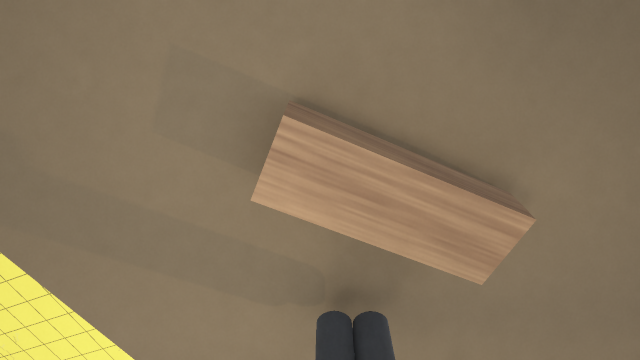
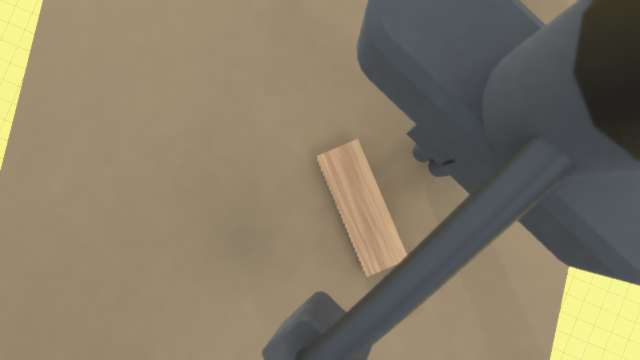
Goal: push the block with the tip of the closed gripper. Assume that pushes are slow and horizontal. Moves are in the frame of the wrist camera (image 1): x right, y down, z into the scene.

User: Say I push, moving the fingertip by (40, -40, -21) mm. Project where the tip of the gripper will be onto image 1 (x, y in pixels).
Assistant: (475, 235)

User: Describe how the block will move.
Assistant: It slides, and turns counterclockwise by about 30° (seen from above).
